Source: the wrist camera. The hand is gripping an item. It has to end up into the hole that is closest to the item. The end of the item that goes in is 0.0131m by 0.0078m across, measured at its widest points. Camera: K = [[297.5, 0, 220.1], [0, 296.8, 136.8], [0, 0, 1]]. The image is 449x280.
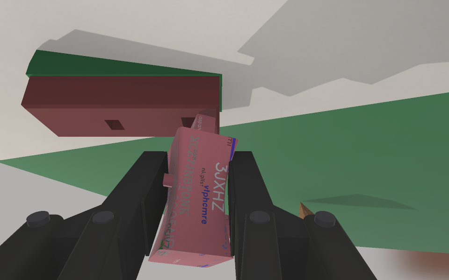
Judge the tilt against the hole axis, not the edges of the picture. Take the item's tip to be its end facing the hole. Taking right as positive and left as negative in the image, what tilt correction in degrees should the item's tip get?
-4.1°

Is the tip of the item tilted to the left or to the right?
The tip is tilted to the right.

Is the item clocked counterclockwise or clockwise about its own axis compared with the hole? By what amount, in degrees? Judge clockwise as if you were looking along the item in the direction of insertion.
18.2° clockwise

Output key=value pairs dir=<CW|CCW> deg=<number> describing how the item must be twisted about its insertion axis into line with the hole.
dir=CCW deg=18.2

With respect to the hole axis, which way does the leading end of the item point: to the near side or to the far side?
Far side

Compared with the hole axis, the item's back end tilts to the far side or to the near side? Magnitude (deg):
5.4° to the near side

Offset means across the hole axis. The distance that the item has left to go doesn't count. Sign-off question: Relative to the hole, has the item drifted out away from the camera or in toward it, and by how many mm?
In toward the camera, 4.7 mm

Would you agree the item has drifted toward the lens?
Yes

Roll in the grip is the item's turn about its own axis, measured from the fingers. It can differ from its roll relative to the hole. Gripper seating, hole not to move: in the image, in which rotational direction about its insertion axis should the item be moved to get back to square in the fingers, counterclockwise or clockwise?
Counterclockwise

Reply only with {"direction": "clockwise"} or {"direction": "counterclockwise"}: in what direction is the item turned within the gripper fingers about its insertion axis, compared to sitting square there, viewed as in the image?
{"direction": "clockwise"}
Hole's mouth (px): [193, 125]
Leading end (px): [202, 123]
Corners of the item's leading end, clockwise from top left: [197, 113], [215, 117], [206, 131], [190, 128]
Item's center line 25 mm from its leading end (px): [196, 177]
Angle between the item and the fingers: 41.2°
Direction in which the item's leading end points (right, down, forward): [0.06, -0.86, 0.50]
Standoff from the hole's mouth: 1.2 mm
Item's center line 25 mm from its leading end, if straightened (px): [200, 179]
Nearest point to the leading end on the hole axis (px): [193, 127]
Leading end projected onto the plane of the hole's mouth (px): [202, 120]
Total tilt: 6.8°
